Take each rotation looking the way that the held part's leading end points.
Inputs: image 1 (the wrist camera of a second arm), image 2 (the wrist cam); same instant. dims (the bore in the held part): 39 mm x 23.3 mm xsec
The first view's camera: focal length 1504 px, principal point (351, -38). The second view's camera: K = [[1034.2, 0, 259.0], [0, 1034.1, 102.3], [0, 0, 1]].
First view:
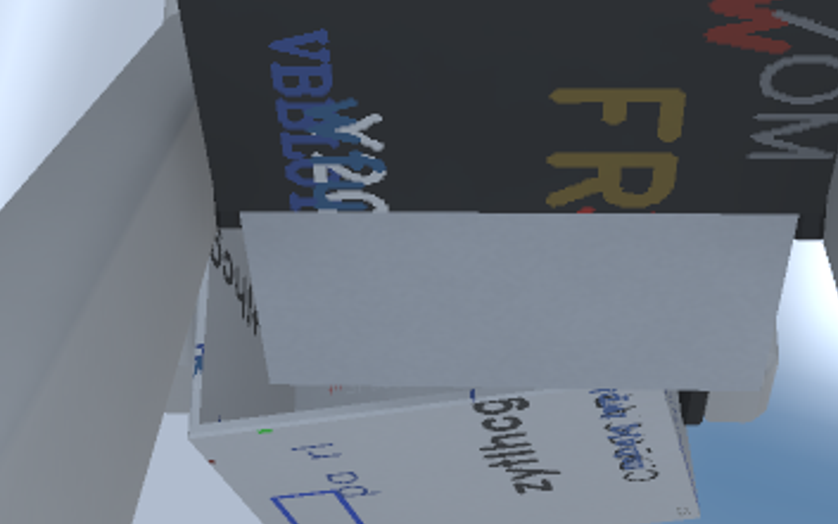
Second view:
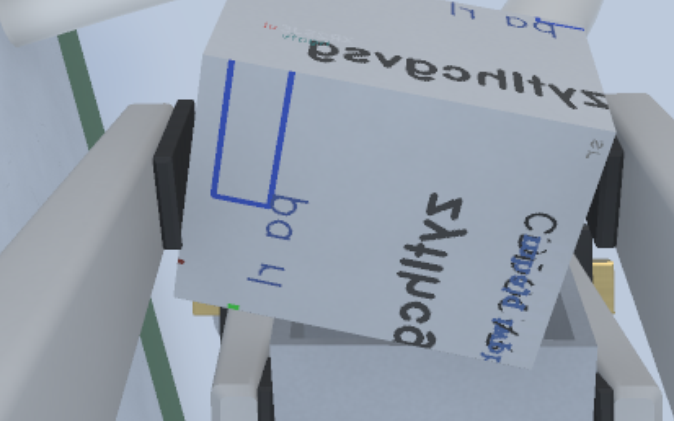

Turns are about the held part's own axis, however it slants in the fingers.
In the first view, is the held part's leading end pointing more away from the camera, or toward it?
Toward
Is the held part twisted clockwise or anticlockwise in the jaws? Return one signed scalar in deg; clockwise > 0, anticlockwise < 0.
3
